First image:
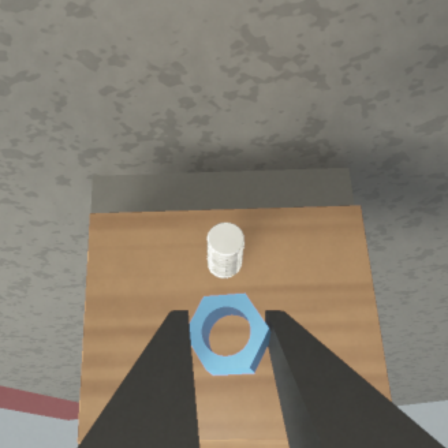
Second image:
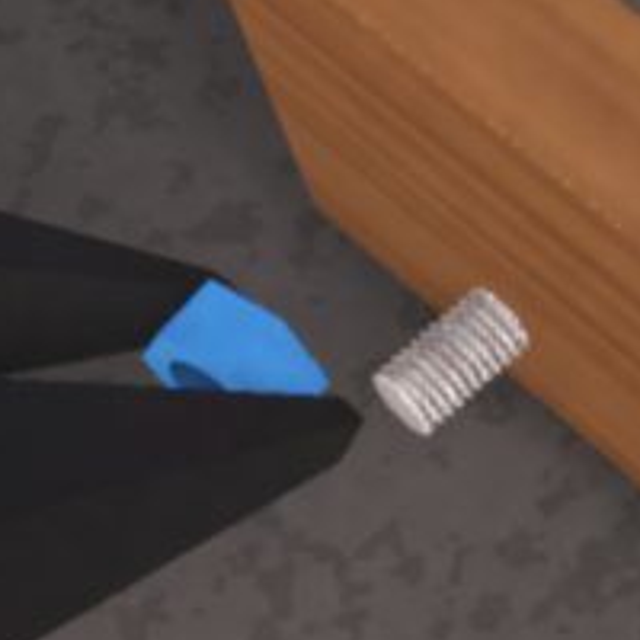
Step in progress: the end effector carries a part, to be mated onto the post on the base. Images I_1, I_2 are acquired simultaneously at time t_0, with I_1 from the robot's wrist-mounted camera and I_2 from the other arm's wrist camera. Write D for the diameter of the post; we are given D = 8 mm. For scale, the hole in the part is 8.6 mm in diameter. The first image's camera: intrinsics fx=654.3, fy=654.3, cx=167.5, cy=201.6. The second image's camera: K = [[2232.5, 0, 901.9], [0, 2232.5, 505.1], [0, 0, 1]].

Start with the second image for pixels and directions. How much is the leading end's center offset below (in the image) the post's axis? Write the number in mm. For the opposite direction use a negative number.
-12.3
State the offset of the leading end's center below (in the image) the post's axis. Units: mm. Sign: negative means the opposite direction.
-12.3
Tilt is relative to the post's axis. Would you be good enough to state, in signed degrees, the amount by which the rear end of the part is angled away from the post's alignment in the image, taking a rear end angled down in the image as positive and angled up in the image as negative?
+7°
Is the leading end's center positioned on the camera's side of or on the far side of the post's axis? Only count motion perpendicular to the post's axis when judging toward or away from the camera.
Camera's side
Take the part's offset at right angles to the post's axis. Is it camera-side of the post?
Yes.
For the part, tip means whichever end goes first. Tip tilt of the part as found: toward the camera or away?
As found, the tip is tilted 10° away from the camera.
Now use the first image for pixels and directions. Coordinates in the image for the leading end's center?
[232, 338]
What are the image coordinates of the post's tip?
[225, 238]
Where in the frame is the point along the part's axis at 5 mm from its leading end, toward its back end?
[227, 333]
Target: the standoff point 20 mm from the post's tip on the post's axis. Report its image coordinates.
[228, 193]
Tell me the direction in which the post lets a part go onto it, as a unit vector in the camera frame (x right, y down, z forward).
[0.05, 0.46, 0.89]
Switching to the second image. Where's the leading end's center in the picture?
[262, 340]
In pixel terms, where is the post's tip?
[399, 405]
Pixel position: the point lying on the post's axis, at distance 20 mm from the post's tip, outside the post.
[239, 543]
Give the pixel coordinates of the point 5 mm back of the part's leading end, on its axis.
[224, 381]
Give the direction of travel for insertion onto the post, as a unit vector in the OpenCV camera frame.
[0.67, -0.66, 0.33]
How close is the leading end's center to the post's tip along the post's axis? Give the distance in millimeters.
9.4 mm
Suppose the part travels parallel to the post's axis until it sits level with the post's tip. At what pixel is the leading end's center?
[345, 272]
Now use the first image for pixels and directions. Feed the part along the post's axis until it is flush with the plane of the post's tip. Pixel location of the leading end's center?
[230, 351]
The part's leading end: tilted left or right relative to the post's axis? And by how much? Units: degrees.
11° right
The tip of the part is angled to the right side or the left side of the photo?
It is angled to the right side.
